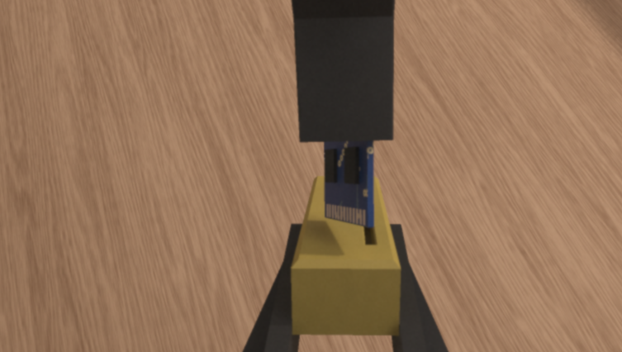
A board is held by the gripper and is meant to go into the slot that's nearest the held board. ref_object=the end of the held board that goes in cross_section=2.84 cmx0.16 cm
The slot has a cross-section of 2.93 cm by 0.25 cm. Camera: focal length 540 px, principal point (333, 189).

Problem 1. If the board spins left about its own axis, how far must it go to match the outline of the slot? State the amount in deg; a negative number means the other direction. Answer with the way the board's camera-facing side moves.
23
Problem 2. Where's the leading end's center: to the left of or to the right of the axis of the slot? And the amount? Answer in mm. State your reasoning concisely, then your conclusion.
Leading end at (347, 222), slot at (368, 225)
Gap along the axis ≈ 3.8 mm
Pushed straight in, it lands at (346, 236)
Its miss has a component of 21.1 px left
Scale that way ≈ 3.77 px/mm
Offset = 21.1 / 3.77 = 5.6 mm
=> Left, 5.6 mm
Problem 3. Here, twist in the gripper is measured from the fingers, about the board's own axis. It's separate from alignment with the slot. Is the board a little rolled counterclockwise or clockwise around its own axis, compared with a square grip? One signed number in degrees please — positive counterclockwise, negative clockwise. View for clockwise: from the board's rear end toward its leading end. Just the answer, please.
23
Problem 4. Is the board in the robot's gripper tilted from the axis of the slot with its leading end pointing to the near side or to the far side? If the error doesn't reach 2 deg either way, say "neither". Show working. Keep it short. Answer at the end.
If it were straight, the board would be seen about 72° from end-on
It's seen about 84° from end-on
Its rear end leans 84 - 72 = 12° to the far side, so its leading end points to the near side
=> Near side
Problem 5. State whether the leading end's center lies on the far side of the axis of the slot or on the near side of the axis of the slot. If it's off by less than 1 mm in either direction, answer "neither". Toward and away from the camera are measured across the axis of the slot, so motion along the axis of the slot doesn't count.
Near side
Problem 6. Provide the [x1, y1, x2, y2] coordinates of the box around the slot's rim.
[362, 210, 375, 244]
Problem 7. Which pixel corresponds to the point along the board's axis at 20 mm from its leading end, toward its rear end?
(346, 143)
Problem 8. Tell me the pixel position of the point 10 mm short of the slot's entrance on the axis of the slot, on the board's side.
(368, 190)
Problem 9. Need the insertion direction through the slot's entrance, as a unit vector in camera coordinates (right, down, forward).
[0.00, 0.97, 0.25]
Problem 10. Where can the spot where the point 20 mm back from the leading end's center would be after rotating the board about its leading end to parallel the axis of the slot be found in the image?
(347, 144)
